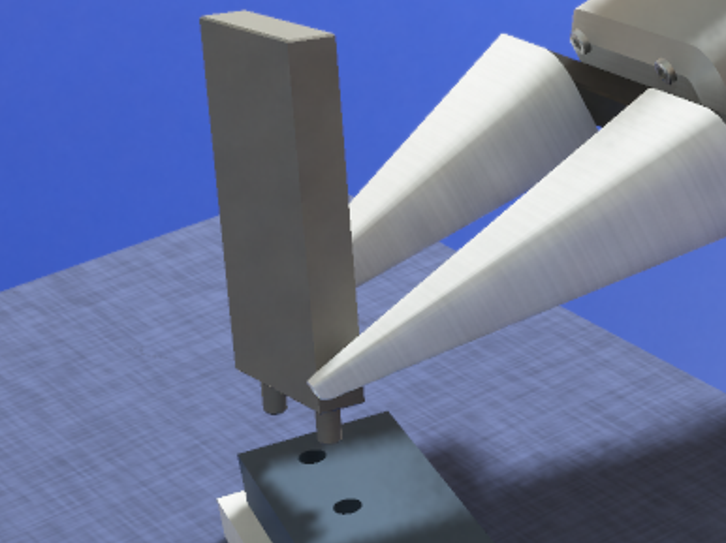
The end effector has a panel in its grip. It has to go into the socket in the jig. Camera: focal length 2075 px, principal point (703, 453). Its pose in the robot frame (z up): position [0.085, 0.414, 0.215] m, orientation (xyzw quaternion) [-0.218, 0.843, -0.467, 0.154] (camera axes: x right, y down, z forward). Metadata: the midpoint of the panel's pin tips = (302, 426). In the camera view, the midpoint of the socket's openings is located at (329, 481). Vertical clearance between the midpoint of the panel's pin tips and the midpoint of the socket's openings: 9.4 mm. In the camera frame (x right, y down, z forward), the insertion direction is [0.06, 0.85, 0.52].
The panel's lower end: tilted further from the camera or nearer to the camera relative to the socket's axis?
Nearer
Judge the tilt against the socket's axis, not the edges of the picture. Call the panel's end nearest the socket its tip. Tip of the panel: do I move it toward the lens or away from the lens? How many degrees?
Away from the lens, 9°
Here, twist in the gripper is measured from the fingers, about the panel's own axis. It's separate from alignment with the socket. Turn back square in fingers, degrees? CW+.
+10°
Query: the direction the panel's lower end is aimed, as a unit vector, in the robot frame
[-0.05, 0.16, -0.99]
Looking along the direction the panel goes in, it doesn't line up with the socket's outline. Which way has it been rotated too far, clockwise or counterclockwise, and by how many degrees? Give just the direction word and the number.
counterclockwise 12
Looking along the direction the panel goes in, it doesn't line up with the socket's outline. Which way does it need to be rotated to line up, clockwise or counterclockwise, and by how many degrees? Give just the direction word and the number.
clockwise 12
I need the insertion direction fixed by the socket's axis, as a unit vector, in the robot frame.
[0.00, 0.00, -1.00]
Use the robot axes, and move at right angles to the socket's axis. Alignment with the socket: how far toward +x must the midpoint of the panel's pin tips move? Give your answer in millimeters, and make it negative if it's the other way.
-5.6
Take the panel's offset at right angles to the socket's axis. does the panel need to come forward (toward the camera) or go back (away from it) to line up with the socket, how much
forward, 4.9 mm
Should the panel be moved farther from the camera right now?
No
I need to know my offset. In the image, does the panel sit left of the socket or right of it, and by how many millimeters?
Left of it, 3.0 mm
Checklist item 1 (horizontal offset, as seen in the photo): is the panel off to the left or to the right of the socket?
Left
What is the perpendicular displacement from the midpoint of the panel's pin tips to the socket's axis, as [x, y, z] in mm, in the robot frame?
[-5.6, 1.3, 0.0]
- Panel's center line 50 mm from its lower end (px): (277, 155)
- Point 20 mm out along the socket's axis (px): (312, 385)
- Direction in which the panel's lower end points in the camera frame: [0.01, 0.93, 0.37]
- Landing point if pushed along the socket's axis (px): (310, 470)
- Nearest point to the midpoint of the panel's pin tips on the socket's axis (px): (321, 436)
